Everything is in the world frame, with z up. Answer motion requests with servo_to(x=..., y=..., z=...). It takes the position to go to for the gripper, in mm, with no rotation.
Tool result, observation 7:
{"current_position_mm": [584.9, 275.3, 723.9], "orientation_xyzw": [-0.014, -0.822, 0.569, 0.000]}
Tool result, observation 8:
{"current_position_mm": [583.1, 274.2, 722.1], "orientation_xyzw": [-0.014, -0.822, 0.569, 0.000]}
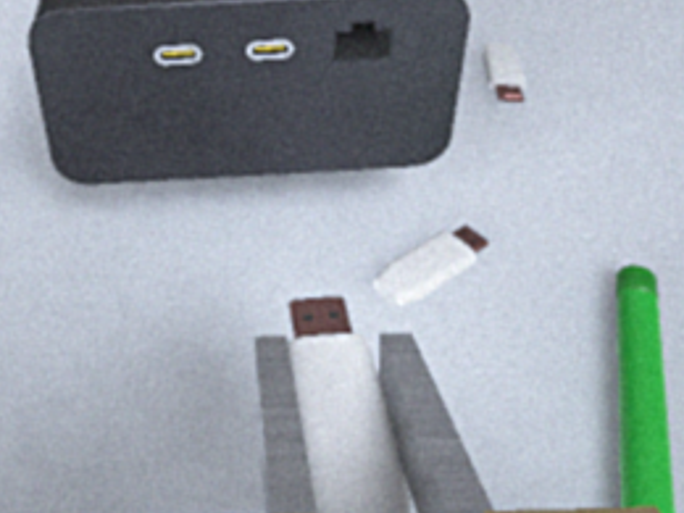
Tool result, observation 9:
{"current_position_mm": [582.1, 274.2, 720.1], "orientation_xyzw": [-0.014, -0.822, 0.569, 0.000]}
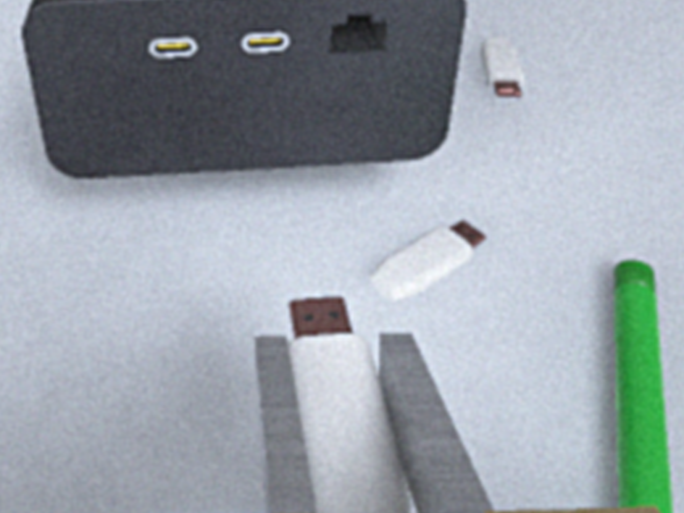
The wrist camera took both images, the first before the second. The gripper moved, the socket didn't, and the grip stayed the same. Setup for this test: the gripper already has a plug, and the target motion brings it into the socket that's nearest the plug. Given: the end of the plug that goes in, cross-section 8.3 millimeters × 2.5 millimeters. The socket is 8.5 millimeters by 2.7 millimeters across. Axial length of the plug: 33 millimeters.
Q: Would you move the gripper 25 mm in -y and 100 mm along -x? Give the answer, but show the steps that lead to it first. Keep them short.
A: Now at [582.1, 274.2, 720.1]
Move by [-100.0, -25.0, 0.0]
x: 582.1 - 100.0 = 482.1
y: 274.2 - 25.0 = 249.2
z: 720.1 + 0.0 = 720.1
Answer: servo_to(x=482.1, y=249.2, z=720.1)

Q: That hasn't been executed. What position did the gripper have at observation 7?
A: [584.9, 275.3, 723.9]

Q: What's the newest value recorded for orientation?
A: [-0.014, -0.822, 0.569, 0.000]
